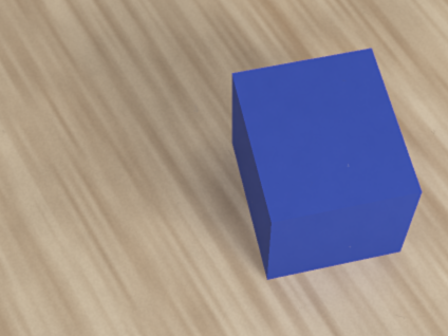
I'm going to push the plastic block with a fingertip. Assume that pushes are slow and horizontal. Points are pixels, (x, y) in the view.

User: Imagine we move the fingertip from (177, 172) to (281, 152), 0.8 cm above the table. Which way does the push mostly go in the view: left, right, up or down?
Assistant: right

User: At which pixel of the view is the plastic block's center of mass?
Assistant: (318, 165)

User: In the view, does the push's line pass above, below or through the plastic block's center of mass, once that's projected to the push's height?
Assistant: Above it

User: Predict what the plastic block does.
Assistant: It slides, and turns clockwise by about 25° (seen from above).
